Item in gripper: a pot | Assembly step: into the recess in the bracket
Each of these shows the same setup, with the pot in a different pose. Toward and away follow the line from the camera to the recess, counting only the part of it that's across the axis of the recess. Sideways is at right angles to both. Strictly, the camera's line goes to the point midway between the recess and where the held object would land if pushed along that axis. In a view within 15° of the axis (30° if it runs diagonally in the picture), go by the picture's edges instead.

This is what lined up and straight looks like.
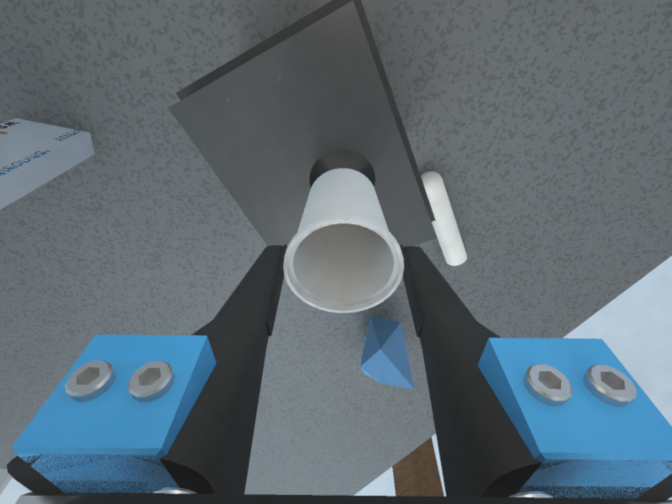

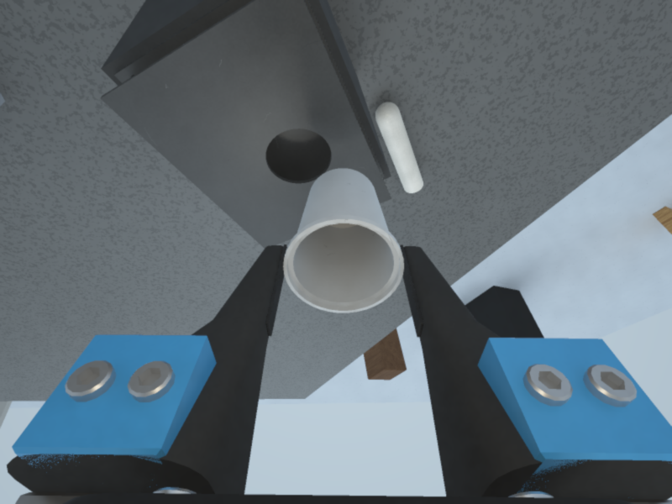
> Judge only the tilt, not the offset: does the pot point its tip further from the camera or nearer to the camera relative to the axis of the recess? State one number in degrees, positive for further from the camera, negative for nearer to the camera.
17
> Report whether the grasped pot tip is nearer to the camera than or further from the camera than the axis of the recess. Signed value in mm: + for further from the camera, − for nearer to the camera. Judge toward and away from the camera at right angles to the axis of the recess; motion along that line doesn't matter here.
2
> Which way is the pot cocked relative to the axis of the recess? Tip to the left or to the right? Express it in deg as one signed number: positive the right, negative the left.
6
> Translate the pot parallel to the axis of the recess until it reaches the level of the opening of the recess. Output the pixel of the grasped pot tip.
[334, 156]

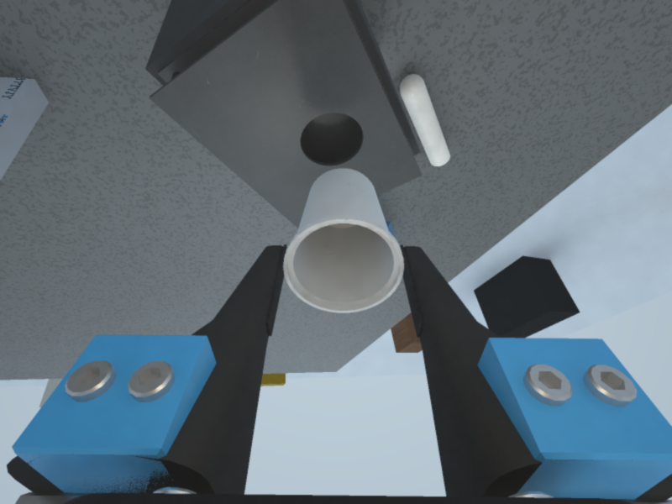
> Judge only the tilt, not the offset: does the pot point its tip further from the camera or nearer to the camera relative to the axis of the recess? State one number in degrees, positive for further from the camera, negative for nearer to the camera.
21
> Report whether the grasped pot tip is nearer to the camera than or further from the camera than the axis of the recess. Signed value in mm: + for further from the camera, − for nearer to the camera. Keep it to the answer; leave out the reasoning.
0
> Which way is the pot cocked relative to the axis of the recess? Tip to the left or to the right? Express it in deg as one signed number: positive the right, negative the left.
4
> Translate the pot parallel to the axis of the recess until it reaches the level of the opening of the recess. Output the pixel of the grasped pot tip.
[332, 141]

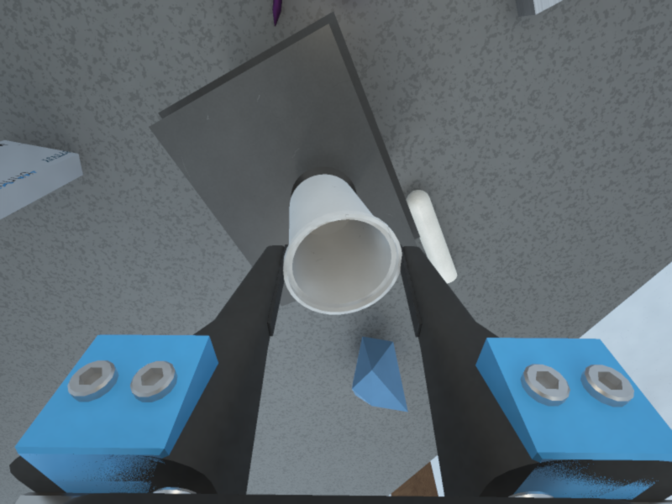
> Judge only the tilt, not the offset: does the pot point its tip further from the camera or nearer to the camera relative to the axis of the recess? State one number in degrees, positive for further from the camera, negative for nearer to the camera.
2
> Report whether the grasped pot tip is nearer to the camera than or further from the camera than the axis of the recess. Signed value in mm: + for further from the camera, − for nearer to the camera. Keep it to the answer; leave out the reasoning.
-3
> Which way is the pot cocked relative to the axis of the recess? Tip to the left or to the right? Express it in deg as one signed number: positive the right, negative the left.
-9
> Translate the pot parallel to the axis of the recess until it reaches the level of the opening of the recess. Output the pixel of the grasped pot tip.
[324, 193]

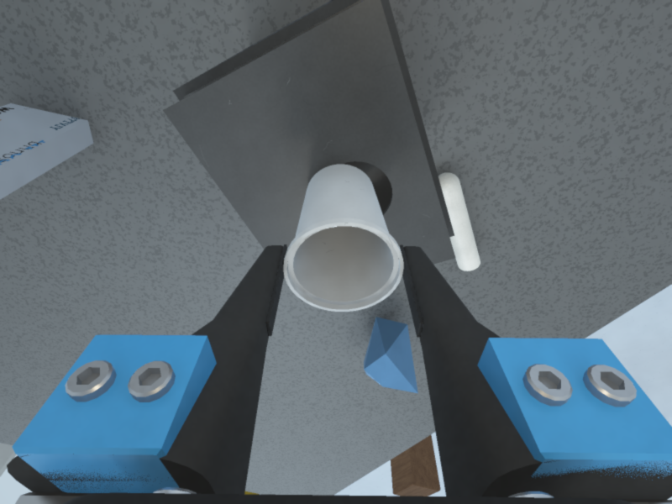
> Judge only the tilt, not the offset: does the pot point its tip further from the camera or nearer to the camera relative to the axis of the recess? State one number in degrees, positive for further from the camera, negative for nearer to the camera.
0
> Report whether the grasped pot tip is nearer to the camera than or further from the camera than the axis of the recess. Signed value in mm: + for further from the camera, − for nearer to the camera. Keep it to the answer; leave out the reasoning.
0
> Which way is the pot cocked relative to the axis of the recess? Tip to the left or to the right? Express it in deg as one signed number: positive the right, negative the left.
-3
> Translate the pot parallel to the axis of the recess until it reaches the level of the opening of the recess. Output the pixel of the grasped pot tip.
[340, 194]

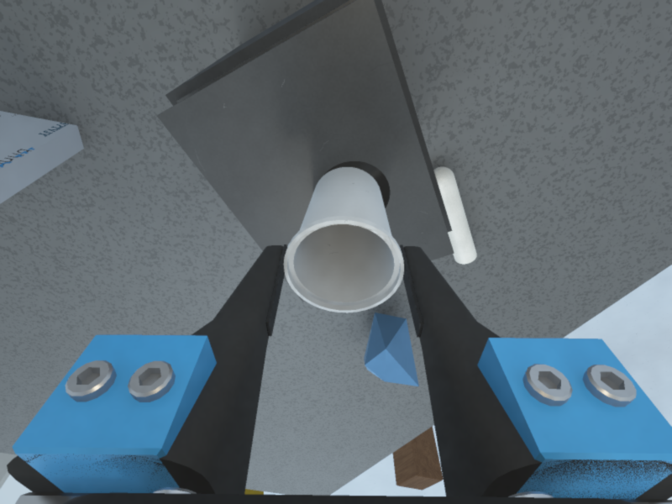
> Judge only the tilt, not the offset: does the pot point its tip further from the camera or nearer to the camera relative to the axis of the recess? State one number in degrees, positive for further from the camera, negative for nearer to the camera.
3
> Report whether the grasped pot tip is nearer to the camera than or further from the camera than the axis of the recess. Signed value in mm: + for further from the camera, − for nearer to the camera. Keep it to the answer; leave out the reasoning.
1
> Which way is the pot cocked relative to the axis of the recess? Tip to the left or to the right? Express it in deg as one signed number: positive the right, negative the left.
2
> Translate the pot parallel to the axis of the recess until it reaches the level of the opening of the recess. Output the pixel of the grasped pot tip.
[347, 197]

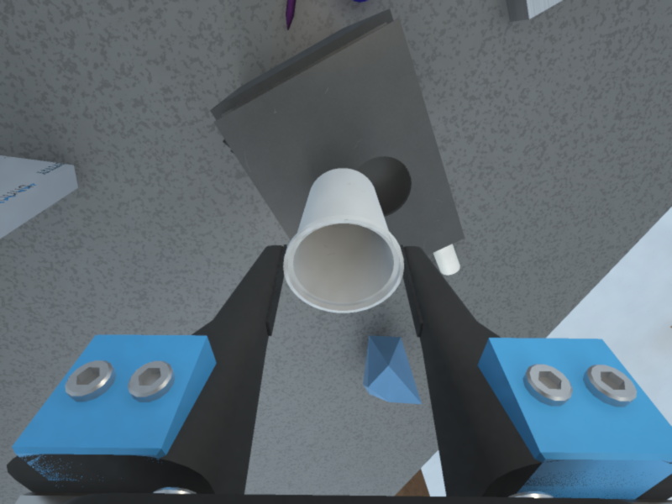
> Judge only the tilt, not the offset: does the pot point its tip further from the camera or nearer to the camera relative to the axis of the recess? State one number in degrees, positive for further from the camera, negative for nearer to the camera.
0
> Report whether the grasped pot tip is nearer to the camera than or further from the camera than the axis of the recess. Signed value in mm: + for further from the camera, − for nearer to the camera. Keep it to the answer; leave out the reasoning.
-12
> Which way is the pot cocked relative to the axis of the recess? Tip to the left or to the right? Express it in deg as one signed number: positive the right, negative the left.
10
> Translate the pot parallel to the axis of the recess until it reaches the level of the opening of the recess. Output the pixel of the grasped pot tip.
[336, 184]
